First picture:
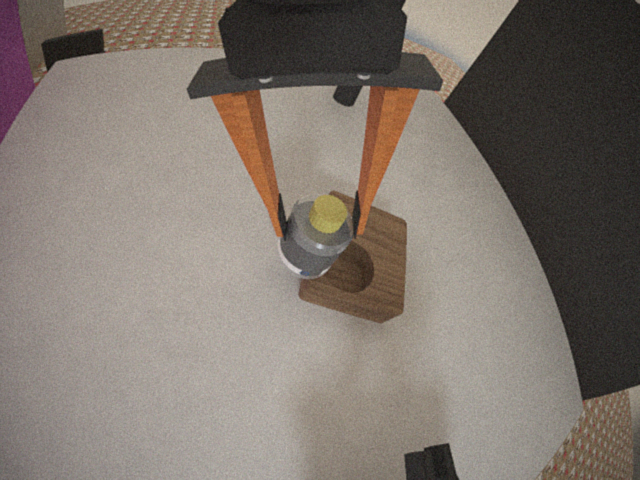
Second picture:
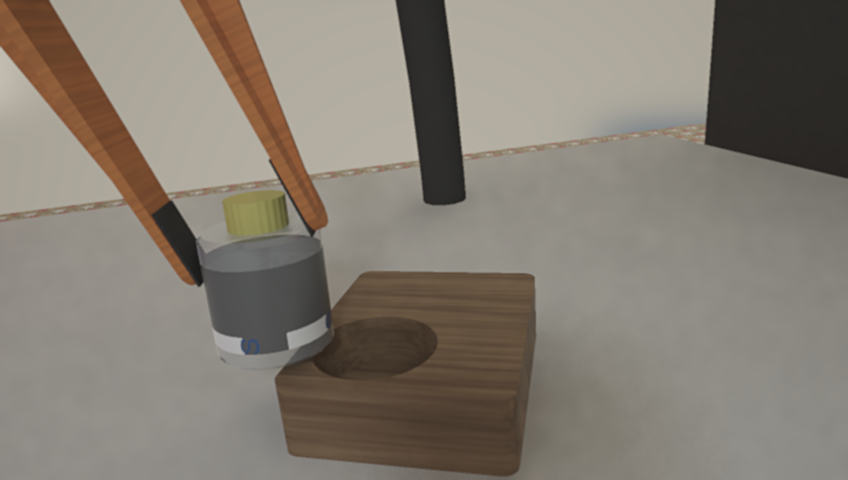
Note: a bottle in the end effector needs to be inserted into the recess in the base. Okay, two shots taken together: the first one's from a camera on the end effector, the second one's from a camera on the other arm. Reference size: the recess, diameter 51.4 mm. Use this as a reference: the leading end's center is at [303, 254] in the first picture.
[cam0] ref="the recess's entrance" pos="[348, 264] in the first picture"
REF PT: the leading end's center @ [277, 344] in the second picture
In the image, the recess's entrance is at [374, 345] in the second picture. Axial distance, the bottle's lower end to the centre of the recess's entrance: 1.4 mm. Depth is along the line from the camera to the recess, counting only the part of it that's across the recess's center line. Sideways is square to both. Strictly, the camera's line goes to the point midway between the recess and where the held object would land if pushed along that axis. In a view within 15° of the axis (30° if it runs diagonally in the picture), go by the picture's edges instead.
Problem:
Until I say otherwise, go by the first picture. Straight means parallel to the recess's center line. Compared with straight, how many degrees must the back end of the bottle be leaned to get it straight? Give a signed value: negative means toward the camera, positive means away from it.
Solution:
-2.3°
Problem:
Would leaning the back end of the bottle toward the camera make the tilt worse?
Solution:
No
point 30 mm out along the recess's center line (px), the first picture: [363, 249]
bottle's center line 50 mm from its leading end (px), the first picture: [324, 219]
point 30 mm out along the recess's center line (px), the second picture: [366, 277]
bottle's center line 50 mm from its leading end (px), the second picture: [258, 227]
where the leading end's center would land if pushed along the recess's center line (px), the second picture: [278, 347]
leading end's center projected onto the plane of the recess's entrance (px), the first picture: [303, 254]
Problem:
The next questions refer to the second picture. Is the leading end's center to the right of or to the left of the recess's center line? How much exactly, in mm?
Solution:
left, 39 mm
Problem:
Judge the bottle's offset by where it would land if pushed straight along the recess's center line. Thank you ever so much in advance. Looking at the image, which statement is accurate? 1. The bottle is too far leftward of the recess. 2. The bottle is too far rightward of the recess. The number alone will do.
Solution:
1
